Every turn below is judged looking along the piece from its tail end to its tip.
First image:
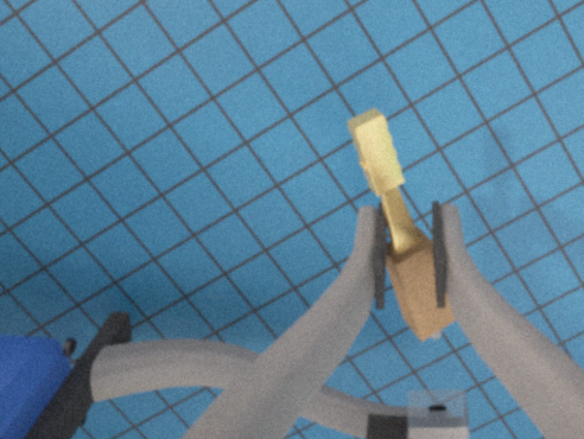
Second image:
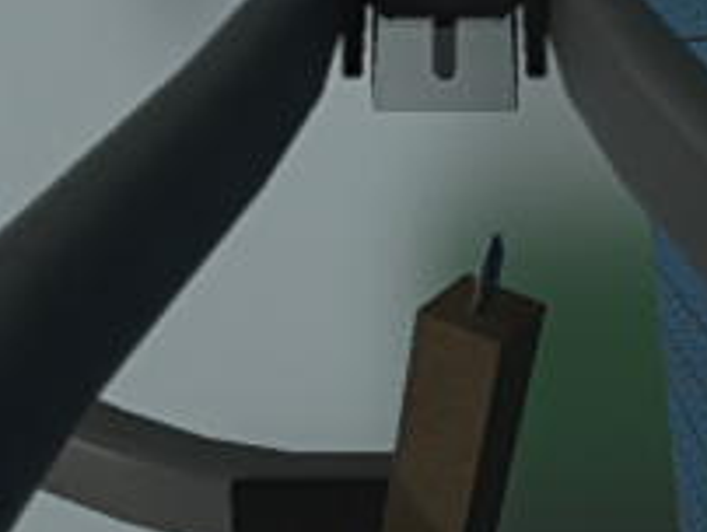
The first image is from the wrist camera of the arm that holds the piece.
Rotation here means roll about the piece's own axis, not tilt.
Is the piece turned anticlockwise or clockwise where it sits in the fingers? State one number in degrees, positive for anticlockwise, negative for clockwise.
29
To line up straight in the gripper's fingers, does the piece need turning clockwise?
Yes
